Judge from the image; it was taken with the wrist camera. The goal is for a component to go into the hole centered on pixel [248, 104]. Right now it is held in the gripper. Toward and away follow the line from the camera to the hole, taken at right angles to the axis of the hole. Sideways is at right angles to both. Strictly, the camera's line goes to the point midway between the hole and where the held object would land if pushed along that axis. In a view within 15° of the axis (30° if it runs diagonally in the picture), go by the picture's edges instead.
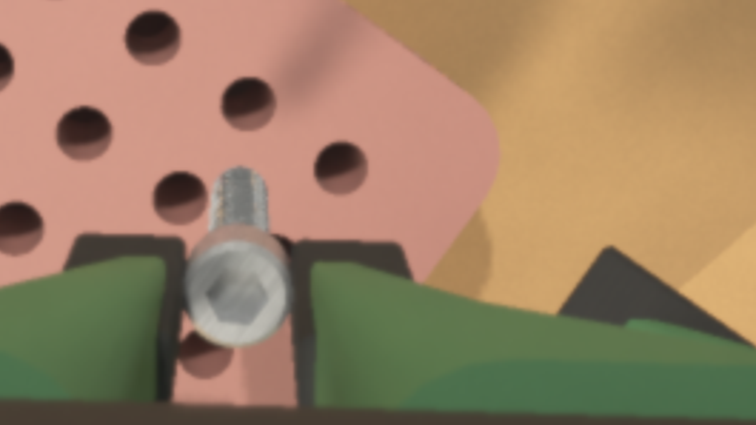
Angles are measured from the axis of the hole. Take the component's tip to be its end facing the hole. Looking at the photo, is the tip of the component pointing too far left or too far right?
It's pointing too far right.
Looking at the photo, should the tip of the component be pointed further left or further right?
It should be pointed further left.
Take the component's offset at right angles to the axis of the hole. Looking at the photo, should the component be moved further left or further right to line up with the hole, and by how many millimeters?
Further right, 5 mm
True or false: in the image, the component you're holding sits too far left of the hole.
True
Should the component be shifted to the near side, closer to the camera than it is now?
Yes
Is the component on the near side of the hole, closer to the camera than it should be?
No
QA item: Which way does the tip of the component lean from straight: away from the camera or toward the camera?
The tip leans 4° away from the camera.
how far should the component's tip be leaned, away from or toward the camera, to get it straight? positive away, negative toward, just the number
-4°
